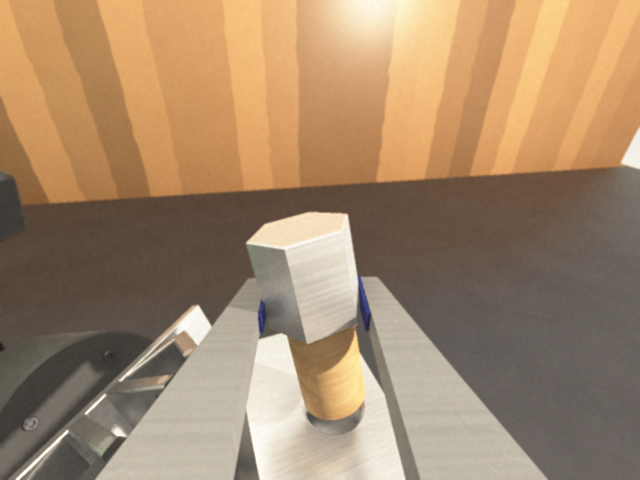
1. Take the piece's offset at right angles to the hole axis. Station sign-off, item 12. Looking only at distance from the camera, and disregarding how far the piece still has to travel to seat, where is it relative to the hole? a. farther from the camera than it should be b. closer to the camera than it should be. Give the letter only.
b

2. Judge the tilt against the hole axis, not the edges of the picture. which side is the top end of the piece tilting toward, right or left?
left

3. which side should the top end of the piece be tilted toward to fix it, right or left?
right

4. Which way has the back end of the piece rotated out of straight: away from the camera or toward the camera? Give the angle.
Away from the camera, 10°

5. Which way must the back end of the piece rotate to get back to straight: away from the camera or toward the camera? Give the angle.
Toward the camera, 10°

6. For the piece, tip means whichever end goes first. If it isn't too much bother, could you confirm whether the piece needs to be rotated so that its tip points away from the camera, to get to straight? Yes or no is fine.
Yes
